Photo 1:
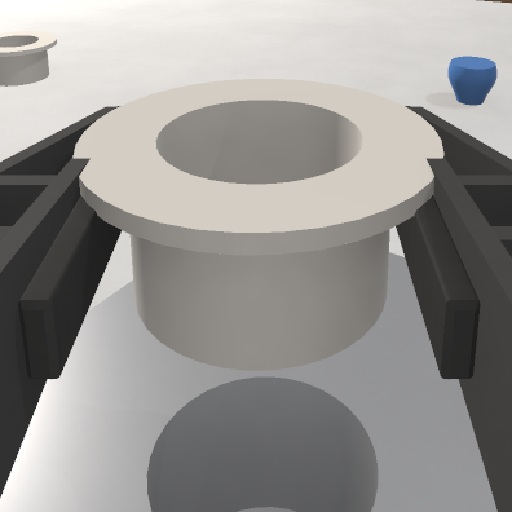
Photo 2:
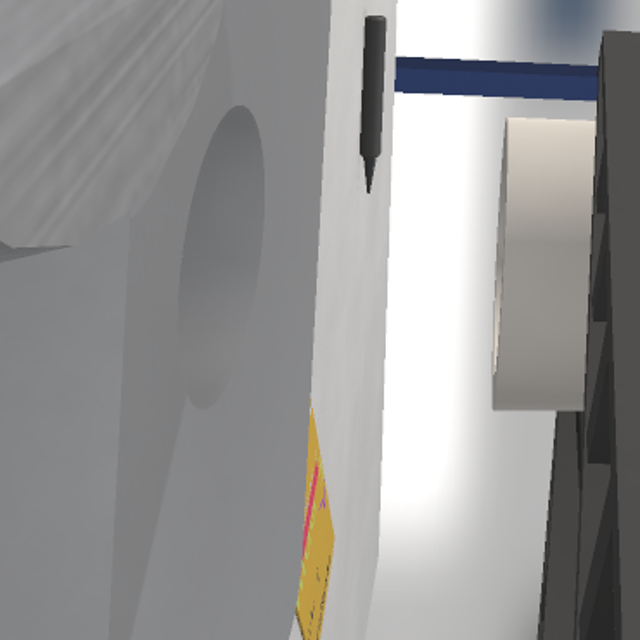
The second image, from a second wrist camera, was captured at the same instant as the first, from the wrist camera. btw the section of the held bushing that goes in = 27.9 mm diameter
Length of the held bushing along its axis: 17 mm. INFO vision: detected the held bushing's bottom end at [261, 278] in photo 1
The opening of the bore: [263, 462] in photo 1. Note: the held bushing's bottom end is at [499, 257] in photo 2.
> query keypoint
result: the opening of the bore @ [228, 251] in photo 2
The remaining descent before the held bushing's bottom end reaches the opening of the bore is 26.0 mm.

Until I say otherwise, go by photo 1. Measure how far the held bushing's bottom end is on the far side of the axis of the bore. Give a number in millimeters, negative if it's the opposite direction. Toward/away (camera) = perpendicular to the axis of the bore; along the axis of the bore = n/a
0.0
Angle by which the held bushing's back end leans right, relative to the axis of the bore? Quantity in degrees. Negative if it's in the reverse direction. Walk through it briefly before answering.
Leading end at [261, 278]
10 mm back along its center line: [260, 198]
If it were straight, that would be at [260, 198]
The difference has a component of 0.0 px right
At about 9.26 px/mm, that's 0.0 / 9.26 = 0.0 mm
Its back end leans asin(0.0 / 10) = 0° that way
Answer: 0
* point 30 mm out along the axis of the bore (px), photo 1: [260, 247]
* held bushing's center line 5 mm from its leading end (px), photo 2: [549, 259]
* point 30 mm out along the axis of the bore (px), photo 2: [539, 258]
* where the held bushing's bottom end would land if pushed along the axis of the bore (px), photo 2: [228, 251]
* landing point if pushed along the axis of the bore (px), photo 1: [263, 462]
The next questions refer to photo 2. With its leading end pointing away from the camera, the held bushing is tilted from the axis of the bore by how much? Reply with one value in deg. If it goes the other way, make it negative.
0
